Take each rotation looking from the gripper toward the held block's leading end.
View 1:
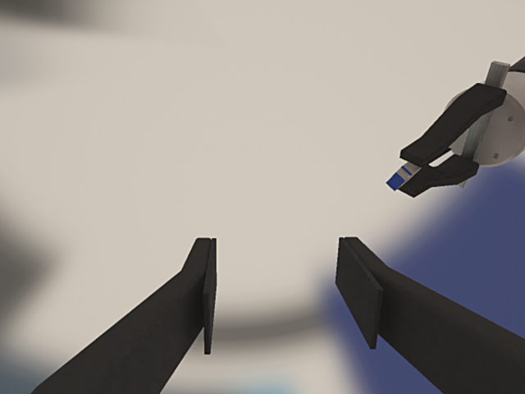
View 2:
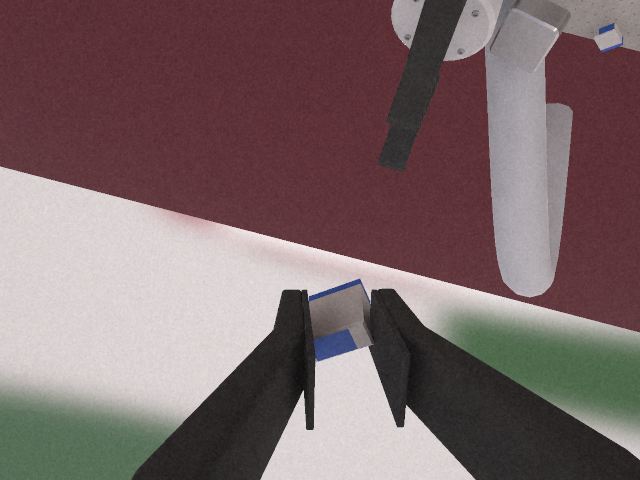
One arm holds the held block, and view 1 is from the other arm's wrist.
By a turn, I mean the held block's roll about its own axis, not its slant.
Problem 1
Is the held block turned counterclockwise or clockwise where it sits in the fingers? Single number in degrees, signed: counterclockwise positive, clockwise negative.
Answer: 25.4

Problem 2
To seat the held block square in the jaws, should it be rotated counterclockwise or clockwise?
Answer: Clockwise

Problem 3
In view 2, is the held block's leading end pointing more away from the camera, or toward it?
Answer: Away
